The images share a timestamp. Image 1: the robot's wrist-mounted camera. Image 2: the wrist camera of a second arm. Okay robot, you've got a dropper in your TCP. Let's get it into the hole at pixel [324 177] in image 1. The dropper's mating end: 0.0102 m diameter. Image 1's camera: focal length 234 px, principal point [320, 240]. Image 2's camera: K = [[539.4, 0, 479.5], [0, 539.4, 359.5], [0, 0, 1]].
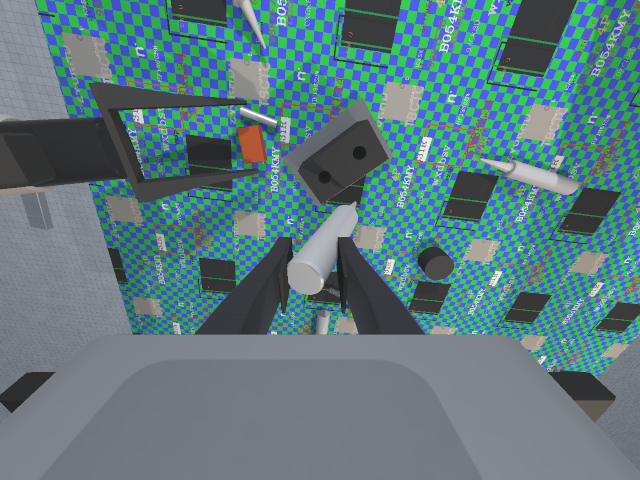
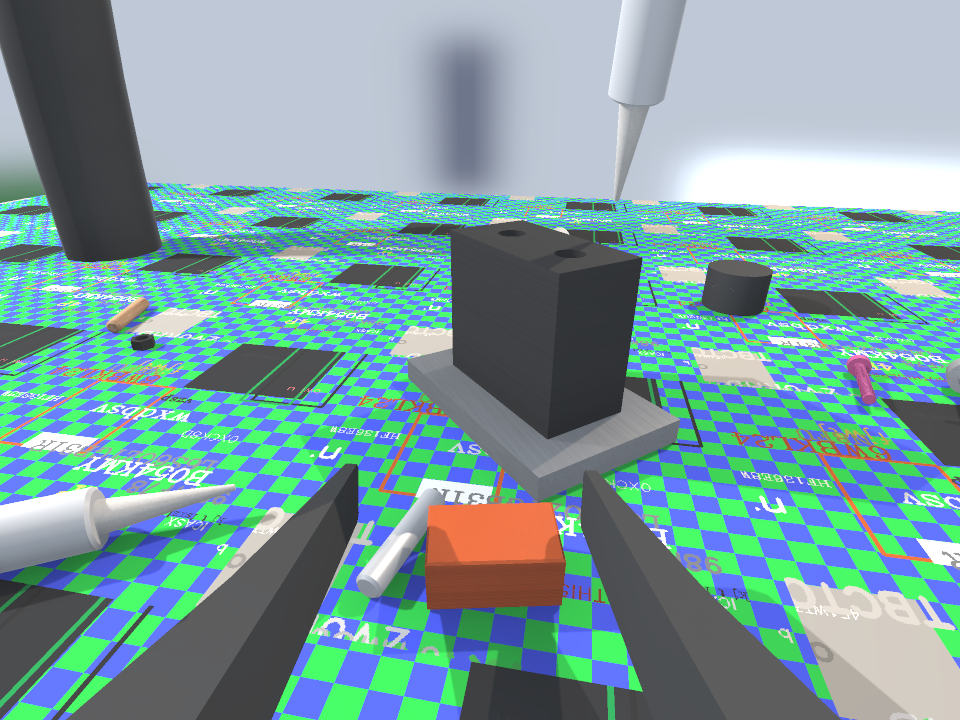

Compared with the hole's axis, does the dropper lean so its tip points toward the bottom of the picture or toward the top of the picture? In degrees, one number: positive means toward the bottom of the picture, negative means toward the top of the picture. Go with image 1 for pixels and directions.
-1

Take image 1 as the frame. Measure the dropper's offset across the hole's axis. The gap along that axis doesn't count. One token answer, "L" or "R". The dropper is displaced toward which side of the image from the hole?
R

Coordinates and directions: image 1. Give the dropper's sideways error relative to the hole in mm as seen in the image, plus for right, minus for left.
+25.7 mm

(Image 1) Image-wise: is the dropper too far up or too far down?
Too far down

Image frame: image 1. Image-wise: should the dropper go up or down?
Up
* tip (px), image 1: [355, 202]
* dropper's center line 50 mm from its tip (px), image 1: [340, 223]
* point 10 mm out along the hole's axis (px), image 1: [324, 179]
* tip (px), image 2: [616, 200]
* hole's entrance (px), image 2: [570, 253]
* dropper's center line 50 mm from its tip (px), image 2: [645, 49]
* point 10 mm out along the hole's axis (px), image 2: [572, 224]
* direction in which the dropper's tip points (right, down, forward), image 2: [0.00, 0.71, 0.71]
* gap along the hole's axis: 13.6 mm
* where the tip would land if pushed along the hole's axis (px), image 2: [612, 236]
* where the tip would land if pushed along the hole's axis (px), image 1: [353, 198]

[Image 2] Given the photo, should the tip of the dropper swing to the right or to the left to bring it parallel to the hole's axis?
right

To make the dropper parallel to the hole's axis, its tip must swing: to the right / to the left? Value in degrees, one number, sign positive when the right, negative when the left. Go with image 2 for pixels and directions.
3

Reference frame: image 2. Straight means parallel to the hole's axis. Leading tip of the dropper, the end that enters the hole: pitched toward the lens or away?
Away
